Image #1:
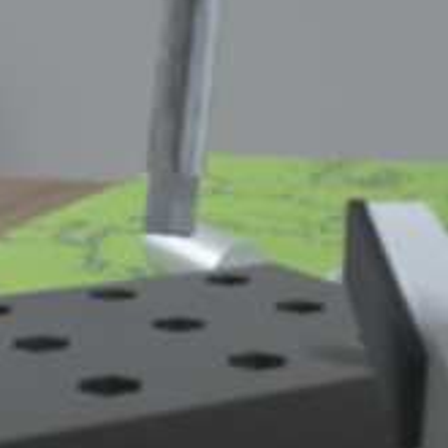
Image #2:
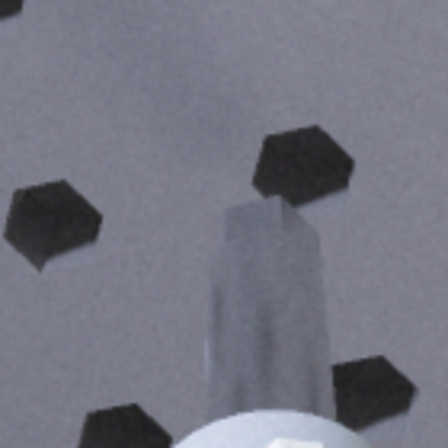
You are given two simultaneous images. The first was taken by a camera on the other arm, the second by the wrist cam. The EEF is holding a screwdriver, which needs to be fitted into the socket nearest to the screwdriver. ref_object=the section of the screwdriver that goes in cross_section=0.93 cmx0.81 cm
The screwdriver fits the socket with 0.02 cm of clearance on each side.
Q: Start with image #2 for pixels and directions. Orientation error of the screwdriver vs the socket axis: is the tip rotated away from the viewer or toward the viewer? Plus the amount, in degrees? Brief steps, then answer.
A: If it were straight, the screwdriver would be seen about 25° from end-on
It's seen about 19° from end-on
Its tail end leans 25 - 19 = 6° toward the viewer, so its tip points away from the viewer
Answer: away, 6°
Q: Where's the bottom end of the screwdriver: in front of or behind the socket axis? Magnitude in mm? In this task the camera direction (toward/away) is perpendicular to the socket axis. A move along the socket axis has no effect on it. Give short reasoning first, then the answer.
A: Image #2: tip at (265, 243), socket at (303, 173)
Image #1: tip at (168, 235), socket at (178, 324)
Let g be the gap along the axis, d the offset away from image #2's camera, and s the offset to the right in image #2
s ≈ -1.5 mm
In image #2 it looks 6.5 mm out along the axis: 0.39 g + 0.92 d + 0.01 s = 6.5
In image #1 it looks 13.9 mm out along the axis: 0.97 g - 0.26 d = 13.9
Solving: g = 14.6 mm, d = 0.9 mm
Answer: behind, 0.9 mm
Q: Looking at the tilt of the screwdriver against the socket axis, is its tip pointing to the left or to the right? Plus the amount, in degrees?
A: left, 6°
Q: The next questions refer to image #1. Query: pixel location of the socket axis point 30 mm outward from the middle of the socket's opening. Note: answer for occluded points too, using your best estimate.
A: (178, 138)
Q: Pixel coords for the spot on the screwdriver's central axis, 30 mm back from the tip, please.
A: (188, 47)
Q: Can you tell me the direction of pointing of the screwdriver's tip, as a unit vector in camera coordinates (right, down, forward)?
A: [-0.10, 0.99, -0.04]
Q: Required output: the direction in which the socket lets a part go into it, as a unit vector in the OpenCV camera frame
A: [0.00, 1.00, 0.08]
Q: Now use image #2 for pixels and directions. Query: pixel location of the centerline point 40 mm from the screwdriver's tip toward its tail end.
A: (270, 424)
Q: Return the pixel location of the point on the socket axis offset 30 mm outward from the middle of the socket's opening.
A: (263, 315)
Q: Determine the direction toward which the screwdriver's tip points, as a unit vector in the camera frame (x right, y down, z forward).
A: [0.03, -0.32, 0.95]
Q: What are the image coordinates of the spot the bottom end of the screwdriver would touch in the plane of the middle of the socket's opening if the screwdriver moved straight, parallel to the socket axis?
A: (284, 178)
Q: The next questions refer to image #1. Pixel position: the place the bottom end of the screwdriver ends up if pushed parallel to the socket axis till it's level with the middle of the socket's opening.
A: (168, 325)
